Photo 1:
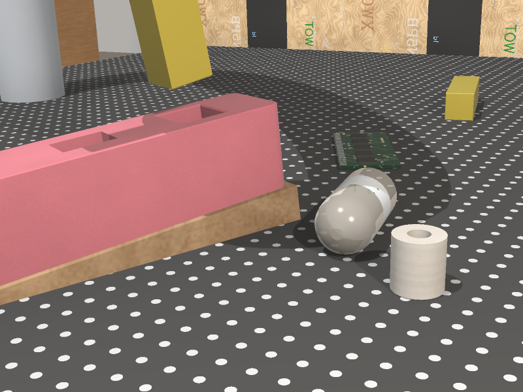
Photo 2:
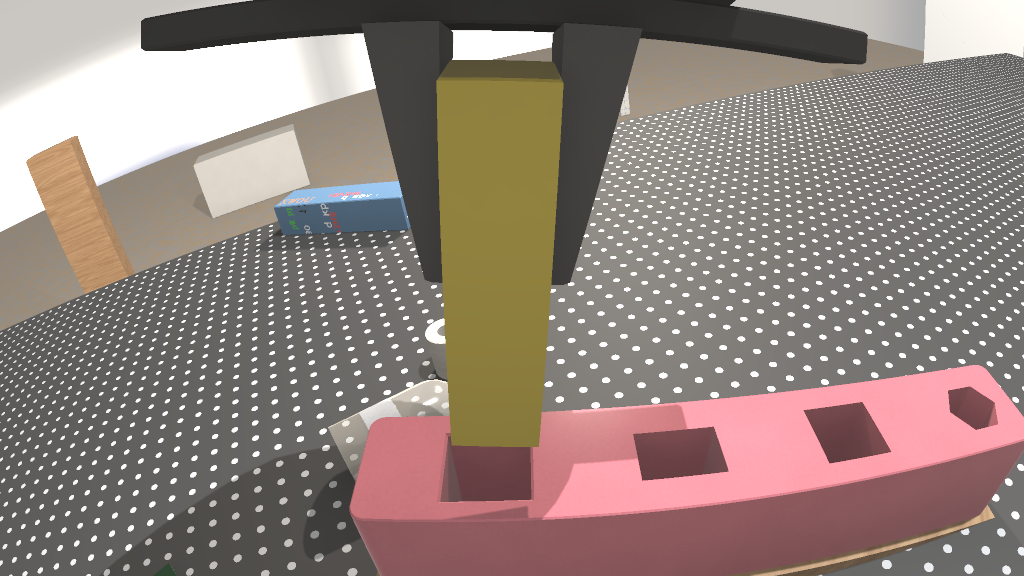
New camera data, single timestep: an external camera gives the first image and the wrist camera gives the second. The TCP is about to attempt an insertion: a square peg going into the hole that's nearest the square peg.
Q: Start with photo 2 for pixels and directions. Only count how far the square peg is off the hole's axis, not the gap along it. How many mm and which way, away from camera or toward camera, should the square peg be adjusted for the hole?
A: 1.0 mm toward the camera.
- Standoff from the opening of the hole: 14.6 mm
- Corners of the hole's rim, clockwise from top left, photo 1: (156, 115), (199, 104), (226, 111), (181, 123)
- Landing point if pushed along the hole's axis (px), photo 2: (501, 459)
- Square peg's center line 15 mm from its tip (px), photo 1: (172, 42)
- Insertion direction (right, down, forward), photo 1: [0.10, 0.93, 0.36]
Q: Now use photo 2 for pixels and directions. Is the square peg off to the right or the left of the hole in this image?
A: The right
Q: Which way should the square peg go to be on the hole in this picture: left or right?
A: left
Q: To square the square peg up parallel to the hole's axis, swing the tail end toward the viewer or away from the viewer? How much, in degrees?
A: 0 deg
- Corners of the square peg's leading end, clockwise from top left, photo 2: (459, 390), (534, 392), (536, 447), (453, 445)
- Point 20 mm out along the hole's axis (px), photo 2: (477, 405)
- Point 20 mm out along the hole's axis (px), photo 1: (184, 64)
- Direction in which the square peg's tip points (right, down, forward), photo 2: [-0.02, 0.85, 0.52]
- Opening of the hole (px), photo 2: (487, 465)
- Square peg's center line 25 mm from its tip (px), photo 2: (496, 326)
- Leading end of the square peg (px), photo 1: (180, 79)
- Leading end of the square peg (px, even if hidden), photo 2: (496, 417)
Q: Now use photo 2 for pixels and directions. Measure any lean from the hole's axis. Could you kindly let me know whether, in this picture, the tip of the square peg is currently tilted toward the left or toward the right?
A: The tip is tilted toward the left.
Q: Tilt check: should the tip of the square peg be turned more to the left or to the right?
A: right
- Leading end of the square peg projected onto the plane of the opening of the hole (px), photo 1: (185, 115)
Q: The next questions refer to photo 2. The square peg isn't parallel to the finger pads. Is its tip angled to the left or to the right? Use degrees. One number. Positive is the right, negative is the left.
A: 0
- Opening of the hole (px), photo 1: (191, 113)
